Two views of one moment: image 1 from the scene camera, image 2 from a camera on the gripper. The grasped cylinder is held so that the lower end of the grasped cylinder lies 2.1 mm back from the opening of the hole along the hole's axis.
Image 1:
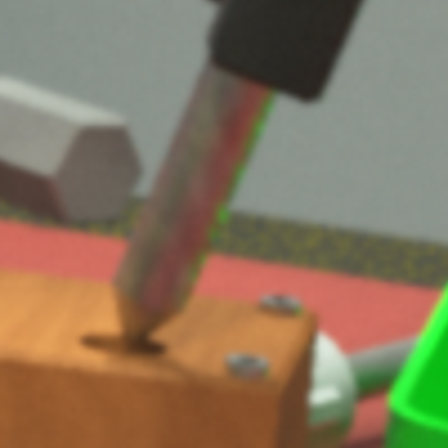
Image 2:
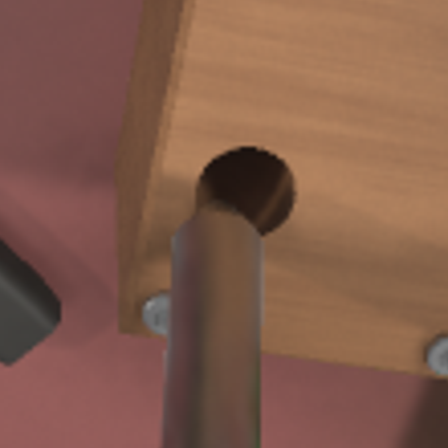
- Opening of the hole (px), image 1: (123, 344)
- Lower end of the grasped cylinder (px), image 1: (130, 336)
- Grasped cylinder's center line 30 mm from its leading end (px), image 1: (211, 148)
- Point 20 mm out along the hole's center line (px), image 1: (135, 207)
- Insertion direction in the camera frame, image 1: [-0.08, 0.99, 0.10]
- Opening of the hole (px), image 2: (245, 194)
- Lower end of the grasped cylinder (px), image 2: (218, 207)
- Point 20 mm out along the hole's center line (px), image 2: (260, 271)
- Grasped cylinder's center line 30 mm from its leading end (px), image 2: (212, 390)
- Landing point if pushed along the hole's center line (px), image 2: (217, 200)
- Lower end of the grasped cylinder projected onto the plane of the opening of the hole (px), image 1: (129, 351)
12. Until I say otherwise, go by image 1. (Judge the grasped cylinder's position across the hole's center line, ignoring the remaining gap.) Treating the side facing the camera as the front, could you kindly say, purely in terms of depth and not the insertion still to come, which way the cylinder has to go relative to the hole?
Toward the back
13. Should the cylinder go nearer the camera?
No
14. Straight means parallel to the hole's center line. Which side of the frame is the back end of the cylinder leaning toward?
Right
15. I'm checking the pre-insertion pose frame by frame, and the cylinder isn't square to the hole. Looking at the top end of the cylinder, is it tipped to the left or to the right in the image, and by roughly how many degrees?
To the right, about 17°
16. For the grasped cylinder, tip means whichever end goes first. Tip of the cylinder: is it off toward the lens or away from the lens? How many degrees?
Away from the lens, 4°
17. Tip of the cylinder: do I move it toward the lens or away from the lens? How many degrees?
Toward the lens, 4°
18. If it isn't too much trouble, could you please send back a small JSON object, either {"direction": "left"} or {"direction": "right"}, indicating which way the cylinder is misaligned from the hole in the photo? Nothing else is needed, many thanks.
{"direction": "right"}
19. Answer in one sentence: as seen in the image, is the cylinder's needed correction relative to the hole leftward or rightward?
Its needed correction is leftward.
